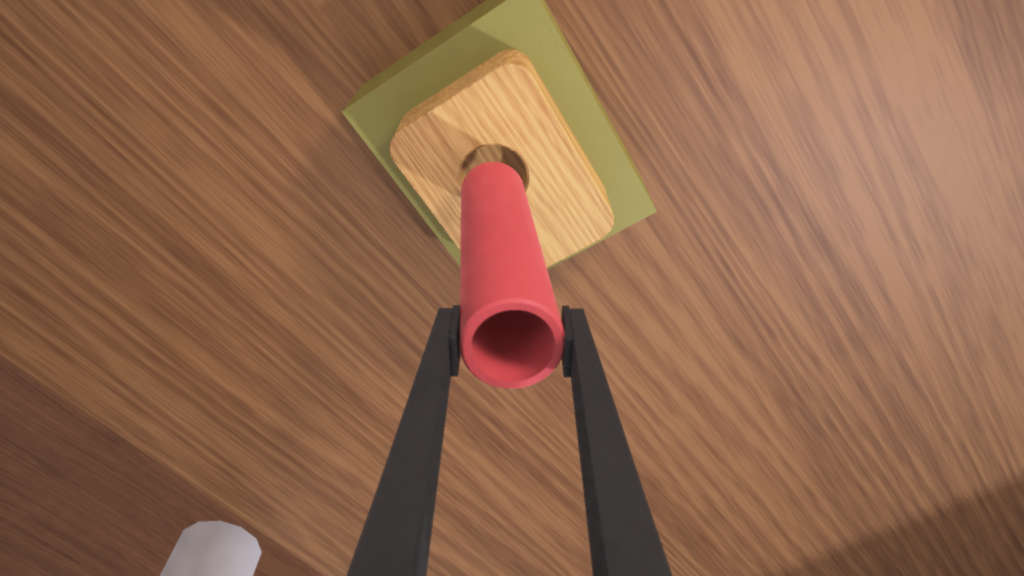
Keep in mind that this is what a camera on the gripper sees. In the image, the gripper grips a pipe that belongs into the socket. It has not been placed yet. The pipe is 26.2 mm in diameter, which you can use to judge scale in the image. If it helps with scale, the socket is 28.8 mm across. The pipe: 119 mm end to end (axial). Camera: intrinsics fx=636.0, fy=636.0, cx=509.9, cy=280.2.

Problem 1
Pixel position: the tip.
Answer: [492, 192]

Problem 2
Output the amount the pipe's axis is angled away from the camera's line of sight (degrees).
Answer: 19°

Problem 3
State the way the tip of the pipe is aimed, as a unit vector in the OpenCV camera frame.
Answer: [-0.07, -0.44, 0.89]

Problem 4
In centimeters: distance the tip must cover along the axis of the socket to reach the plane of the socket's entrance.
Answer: 1.22 cm

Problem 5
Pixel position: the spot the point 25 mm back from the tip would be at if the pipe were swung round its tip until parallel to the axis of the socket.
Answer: [490, 219]

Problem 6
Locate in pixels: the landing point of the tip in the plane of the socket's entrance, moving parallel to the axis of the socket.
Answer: [493, 181]

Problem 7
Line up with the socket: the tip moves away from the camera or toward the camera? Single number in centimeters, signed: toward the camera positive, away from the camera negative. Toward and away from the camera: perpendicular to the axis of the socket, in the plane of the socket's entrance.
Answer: 0.15

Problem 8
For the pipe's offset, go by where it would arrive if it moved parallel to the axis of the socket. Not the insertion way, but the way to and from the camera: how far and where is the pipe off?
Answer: 1.5 mm too far from the camera

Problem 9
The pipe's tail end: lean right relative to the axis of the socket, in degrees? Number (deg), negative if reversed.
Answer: 4

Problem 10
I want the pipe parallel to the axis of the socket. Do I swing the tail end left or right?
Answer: left

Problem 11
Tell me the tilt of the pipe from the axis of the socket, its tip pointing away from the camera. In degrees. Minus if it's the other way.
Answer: 5

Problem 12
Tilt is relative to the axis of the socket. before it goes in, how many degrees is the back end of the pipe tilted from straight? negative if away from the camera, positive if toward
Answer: +5°
